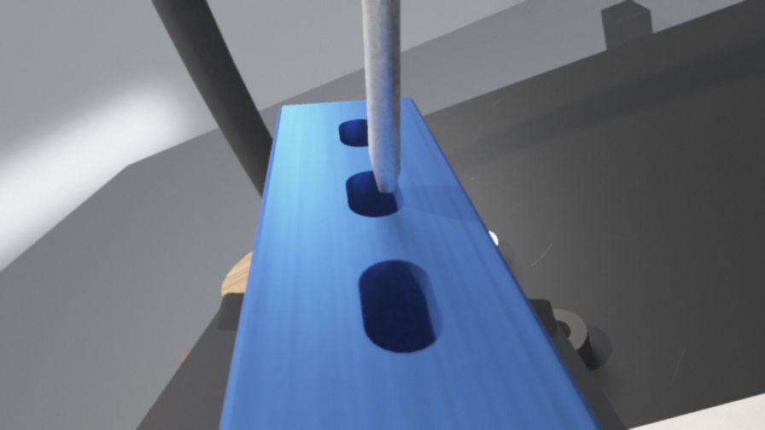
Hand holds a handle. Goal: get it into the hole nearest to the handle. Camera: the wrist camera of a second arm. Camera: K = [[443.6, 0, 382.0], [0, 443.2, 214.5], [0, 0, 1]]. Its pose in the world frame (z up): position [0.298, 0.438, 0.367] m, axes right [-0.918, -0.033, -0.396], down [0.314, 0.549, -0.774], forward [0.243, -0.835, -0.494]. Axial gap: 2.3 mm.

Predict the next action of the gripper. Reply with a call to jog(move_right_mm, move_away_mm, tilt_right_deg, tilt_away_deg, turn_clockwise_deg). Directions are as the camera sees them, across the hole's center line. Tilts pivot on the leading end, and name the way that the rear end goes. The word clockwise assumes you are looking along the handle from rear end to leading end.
jog(-1.9, 1.2, 0, 0, 0)
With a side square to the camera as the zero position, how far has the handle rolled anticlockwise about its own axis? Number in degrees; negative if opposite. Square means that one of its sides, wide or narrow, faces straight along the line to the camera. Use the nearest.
7
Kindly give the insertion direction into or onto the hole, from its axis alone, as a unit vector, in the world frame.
[0.37, 0.00, -0.93]
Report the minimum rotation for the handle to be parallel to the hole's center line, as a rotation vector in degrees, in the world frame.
[0, 0, 0]
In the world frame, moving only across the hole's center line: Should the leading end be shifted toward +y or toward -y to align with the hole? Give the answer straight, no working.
-y
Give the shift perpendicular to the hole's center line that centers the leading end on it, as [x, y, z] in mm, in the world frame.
[1.8, -1.1, 0.7]
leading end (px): [384, 183]
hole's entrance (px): [373, 192]
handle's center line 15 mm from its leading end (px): [382, 91]
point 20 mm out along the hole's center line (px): [368, 70]
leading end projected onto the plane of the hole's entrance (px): [385, 195]
